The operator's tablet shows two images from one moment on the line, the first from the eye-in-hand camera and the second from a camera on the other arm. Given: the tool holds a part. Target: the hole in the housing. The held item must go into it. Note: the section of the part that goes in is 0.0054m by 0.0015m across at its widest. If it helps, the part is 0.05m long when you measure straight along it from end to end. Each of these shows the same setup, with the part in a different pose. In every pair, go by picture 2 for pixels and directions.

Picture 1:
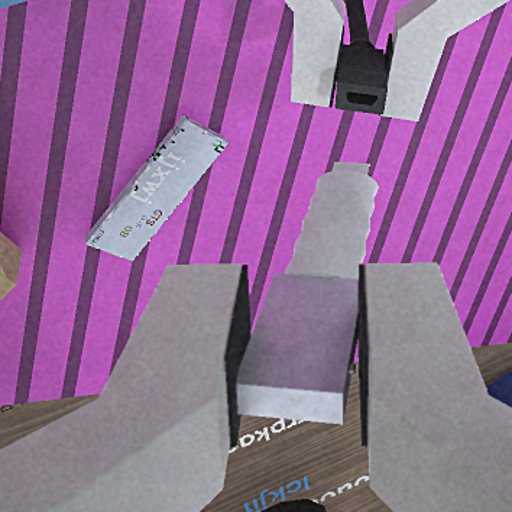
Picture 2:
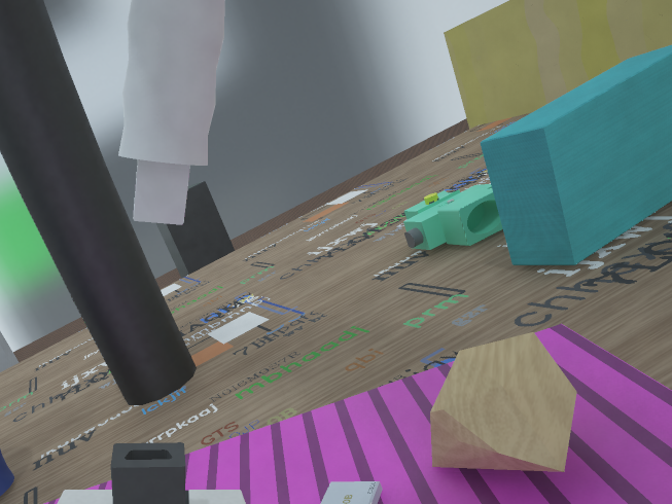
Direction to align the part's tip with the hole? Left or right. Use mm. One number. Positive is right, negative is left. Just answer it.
-1.6

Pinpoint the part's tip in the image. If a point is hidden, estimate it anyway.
(157, 221)

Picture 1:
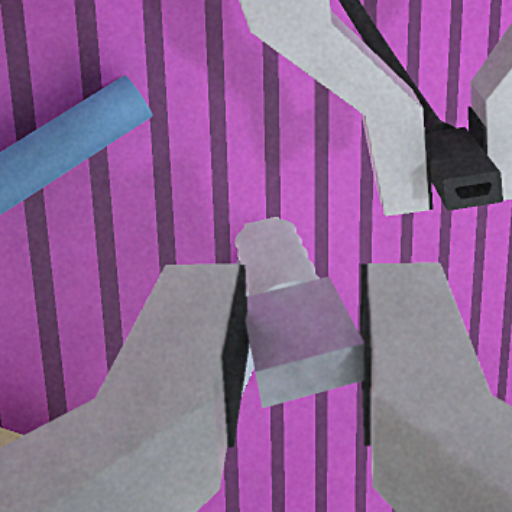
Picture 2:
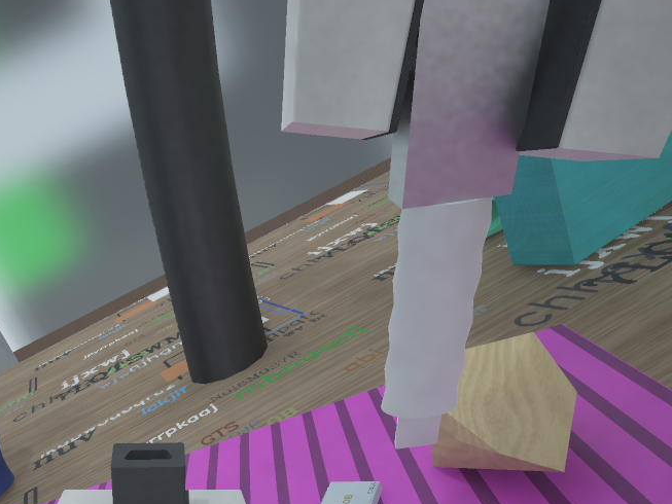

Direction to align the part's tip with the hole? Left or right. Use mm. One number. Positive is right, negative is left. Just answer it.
-33.2

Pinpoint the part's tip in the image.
(413, 442)

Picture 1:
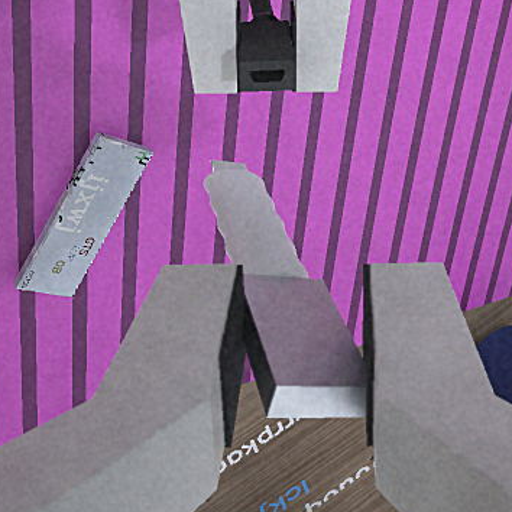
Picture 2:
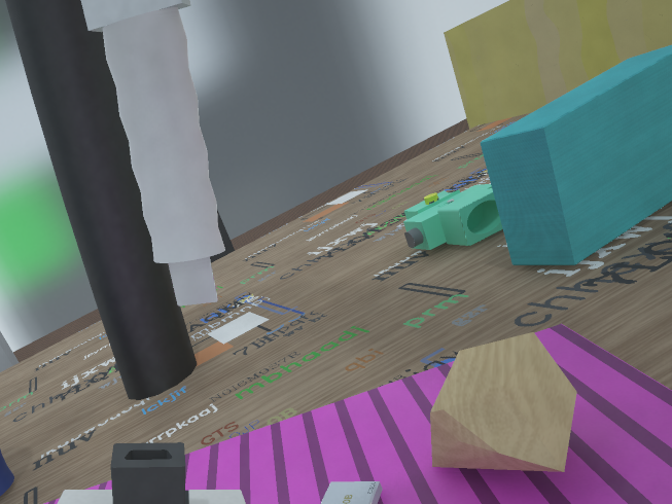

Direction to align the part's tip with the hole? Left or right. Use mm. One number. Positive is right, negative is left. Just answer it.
-6.5

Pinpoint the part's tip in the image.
(198, 302)
